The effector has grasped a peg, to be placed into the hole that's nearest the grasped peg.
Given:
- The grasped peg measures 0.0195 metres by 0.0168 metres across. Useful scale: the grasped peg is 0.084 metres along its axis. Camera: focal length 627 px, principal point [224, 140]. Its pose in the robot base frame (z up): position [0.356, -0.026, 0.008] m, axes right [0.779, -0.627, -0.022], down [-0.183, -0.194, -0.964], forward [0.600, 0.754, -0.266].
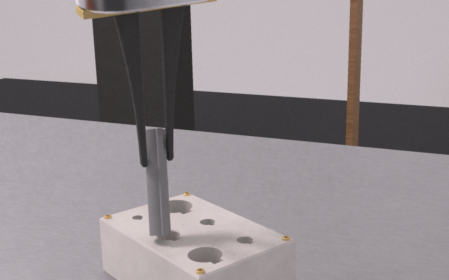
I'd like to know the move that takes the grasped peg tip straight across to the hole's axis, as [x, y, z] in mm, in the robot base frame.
[11.6, 5.7, 0.0]
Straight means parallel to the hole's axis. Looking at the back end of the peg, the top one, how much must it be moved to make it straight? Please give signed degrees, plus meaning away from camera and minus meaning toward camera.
-21.6°
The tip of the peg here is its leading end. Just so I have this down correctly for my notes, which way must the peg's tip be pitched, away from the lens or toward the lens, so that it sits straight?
Away
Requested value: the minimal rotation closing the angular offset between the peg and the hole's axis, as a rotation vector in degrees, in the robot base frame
[18, -11, 0]
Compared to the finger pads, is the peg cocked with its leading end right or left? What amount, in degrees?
Left, 11.9°
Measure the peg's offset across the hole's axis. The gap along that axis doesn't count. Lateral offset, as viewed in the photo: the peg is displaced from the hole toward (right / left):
Left
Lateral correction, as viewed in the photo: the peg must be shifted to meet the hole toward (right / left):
Right
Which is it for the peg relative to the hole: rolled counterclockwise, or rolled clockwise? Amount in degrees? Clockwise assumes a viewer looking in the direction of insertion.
Clockwise, 9.3°
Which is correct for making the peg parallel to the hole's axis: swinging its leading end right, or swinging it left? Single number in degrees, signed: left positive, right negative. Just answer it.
0.4
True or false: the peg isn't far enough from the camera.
True
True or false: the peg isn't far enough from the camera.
True
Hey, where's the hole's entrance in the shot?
[168, 234]
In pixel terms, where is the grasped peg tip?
[160, 235]
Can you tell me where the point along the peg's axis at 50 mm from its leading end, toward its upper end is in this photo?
[156, 171]
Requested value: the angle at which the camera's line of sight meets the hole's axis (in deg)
66.2°
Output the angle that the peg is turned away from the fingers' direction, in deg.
33.3°
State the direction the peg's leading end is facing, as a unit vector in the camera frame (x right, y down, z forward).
[0.07, 0.99, -0.10]
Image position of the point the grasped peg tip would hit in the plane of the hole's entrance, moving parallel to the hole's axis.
[160, 240]
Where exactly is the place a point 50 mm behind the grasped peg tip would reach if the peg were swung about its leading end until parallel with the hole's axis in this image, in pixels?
[157, 174]
